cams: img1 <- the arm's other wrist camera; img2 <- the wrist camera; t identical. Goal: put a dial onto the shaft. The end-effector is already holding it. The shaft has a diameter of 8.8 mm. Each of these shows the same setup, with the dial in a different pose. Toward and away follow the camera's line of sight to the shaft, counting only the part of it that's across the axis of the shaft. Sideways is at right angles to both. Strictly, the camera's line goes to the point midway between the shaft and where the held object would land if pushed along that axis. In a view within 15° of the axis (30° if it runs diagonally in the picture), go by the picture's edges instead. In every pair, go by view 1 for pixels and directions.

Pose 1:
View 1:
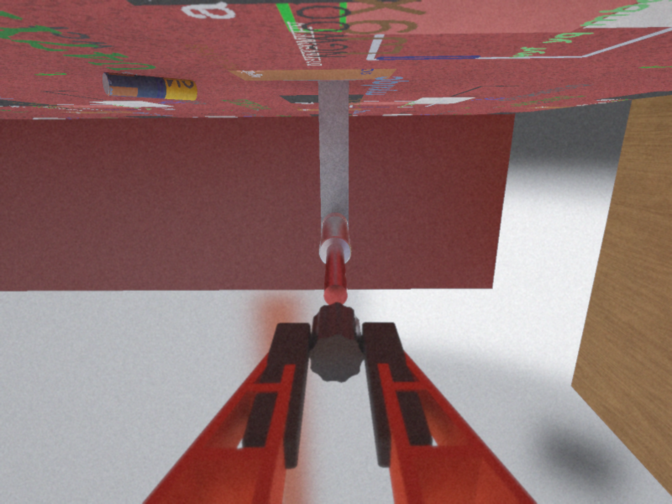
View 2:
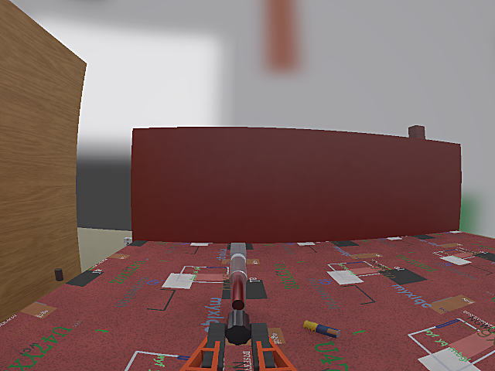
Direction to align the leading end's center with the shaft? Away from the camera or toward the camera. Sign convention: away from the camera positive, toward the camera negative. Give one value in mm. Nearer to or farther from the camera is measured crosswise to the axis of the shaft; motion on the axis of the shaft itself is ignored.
0.0

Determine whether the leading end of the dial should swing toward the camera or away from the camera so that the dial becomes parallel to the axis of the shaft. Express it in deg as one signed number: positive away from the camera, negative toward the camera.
0

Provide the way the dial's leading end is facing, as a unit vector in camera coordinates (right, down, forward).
[0.00, -0.30, 0.95]

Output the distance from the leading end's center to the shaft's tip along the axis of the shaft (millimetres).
20.6 mm

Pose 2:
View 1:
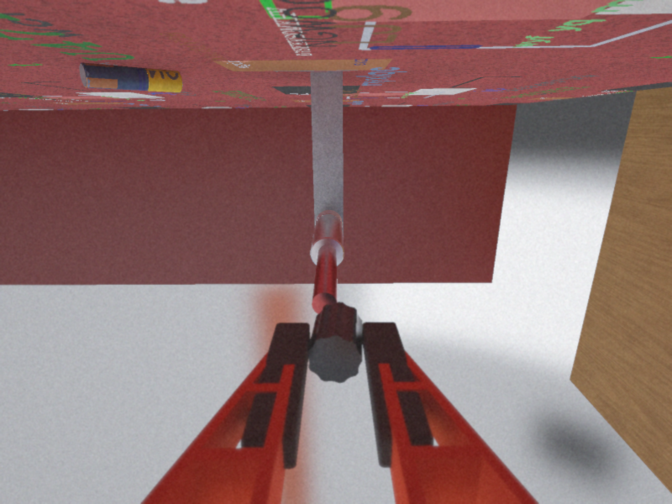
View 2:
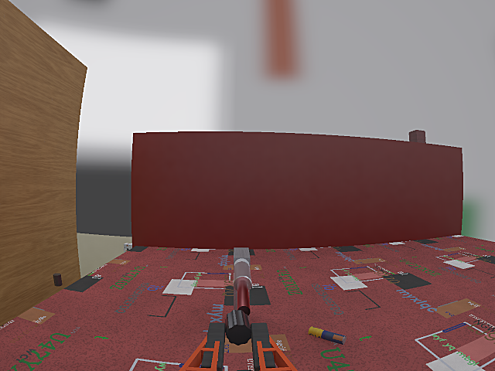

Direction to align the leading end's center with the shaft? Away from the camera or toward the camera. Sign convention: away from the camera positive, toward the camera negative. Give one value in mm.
-0.1

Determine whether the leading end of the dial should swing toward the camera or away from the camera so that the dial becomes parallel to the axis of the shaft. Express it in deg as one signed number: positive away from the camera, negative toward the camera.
0

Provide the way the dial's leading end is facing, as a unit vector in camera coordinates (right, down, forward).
[0.07, -0.32, 0.94]

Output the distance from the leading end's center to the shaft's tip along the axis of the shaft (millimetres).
12.1 mm

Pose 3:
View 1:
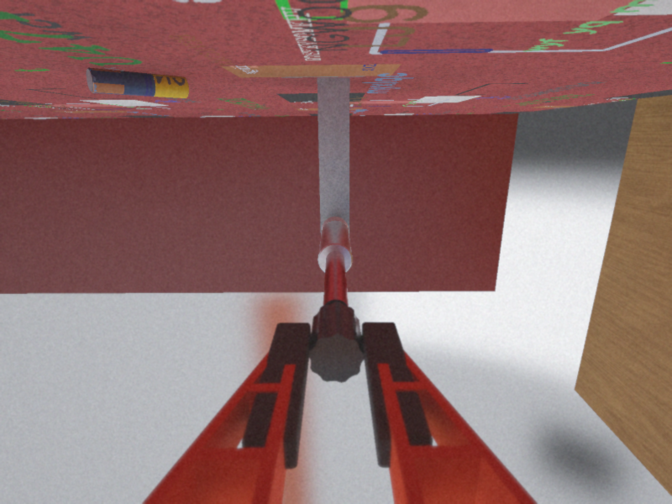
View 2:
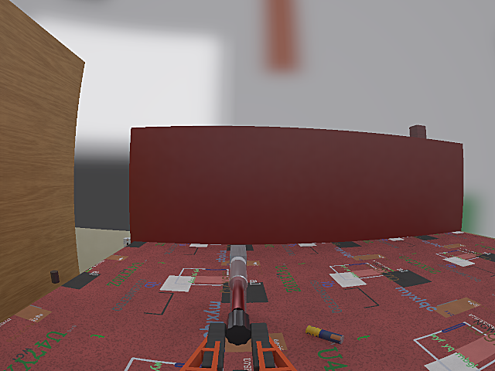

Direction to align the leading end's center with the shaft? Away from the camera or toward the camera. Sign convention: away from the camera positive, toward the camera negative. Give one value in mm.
0.0

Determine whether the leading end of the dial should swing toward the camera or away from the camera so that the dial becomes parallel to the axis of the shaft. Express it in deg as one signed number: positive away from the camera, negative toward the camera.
0

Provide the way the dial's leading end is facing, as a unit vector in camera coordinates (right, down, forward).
[0.00, -0.30, 0.95]

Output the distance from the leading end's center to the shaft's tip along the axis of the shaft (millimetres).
8.1 mm

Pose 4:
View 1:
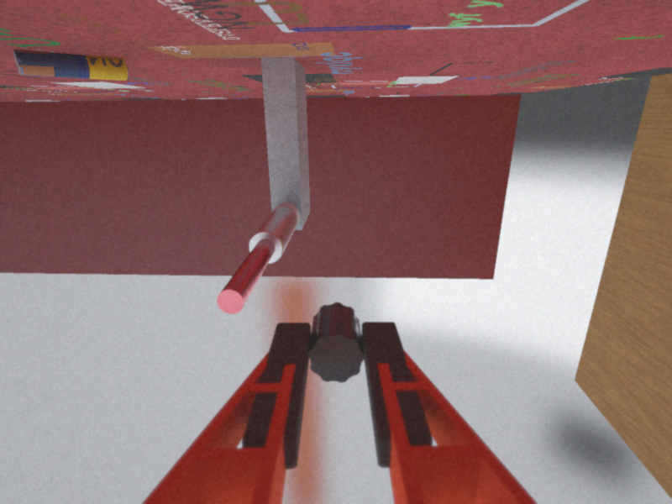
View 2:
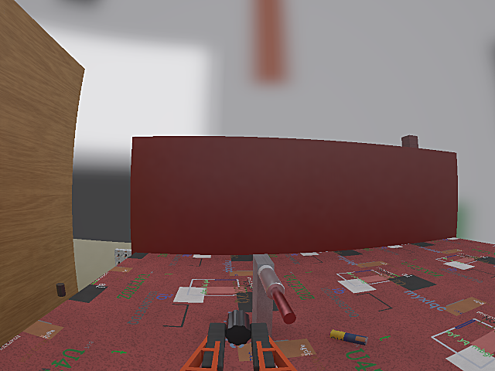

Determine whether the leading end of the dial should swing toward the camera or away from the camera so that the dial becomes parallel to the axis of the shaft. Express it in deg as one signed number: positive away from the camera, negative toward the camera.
-3

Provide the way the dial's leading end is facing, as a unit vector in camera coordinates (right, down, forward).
[0.00, -0.30, 0.95]

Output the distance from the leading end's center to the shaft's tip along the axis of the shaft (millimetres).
5.3 mm

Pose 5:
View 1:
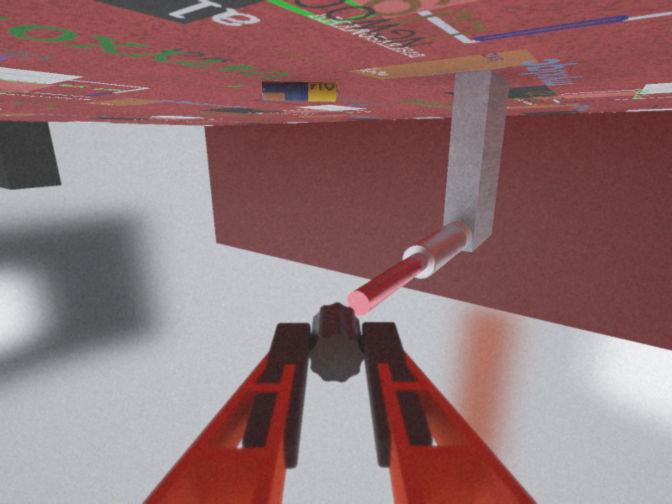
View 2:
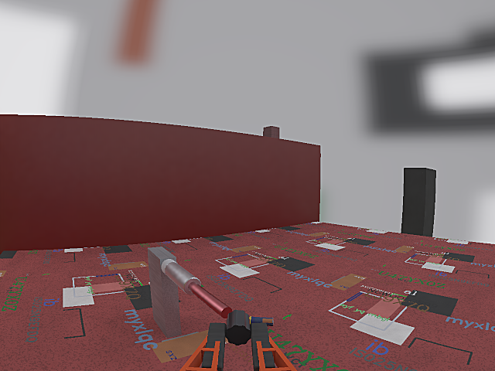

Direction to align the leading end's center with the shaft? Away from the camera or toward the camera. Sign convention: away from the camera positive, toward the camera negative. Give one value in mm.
-1.0

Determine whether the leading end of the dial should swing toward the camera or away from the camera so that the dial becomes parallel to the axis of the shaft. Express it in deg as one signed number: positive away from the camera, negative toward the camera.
-26

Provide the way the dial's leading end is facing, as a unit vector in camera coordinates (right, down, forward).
[0.00, -0.30, 0.95]

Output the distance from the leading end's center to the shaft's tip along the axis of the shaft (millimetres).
13.6 mm
